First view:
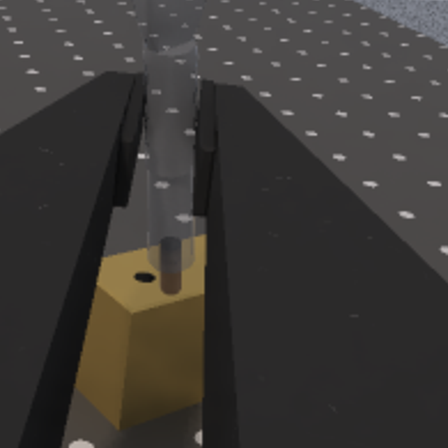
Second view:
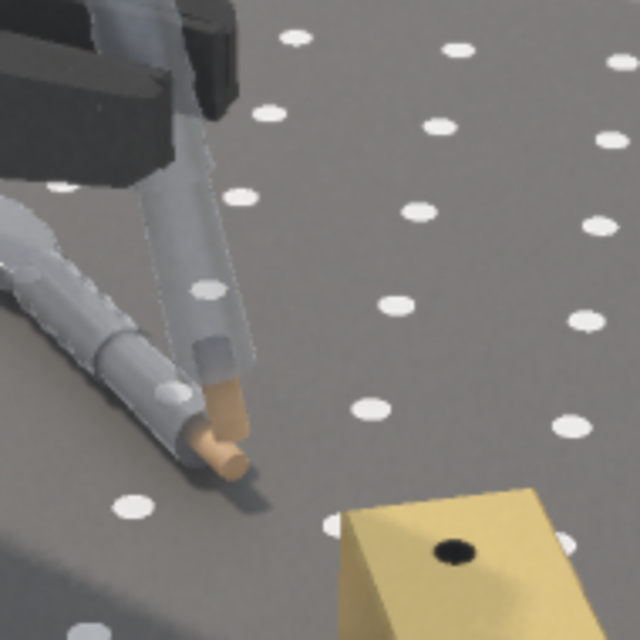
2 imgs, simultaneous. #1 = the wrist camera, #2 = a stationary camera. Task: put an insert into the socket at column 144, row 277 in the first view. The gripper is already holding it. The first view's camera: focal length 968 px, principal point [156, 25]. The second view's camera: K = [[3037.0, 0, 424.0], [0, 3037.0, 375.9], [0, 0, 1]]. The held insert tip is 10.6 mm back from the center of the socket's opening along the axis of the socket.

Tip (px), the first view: [170, 288]
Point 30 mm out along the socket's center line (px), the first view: [160, 141]
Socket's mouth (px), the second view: [454, 552]
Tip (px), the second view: [232, 436]
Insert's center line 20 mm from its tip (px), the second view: [190, 256]
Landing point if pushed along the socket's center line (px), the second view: [233, 519]
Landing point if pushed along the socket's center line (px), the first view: [164, 340]
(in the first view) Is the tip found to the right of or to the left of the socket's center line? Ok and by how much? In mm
5 mm right
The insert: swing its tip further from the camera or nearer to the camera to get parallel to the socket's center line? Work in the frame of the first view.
Nearer
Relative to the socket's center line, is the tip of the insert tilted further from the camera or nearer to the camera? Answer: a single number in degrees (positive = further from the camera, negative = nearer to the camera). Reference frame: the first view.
16
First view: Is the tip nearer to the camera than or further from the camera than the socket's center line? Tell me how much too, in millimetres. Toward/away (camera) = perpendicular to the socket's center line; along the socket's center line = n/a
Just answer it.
23 mm nearer
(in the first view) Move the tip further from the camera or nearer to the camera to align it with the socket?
Further
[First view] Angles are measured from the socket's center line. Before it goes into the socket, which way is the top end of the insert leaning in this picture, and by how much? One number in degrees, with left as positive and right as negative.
5°
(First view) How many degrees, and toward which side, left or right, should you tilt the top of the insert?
5 degrees, right
